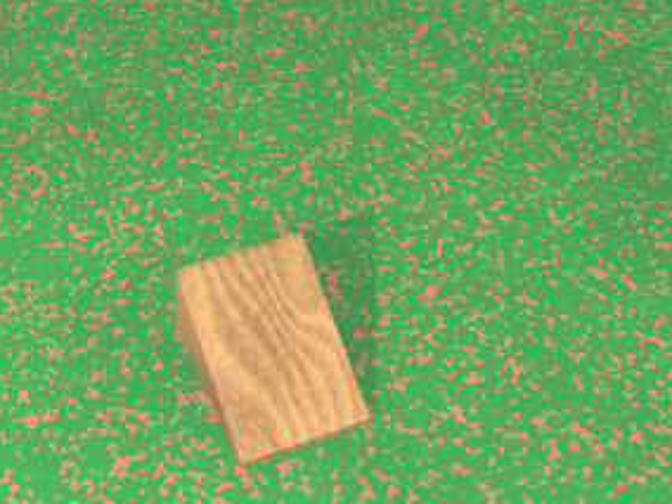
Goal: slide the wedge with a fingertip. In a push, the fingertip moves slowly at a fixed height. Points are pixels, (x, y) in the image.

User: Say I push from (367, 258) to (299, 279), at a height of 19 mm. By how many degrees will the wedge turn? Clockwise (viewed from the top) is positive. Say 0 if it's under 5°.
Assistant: -10
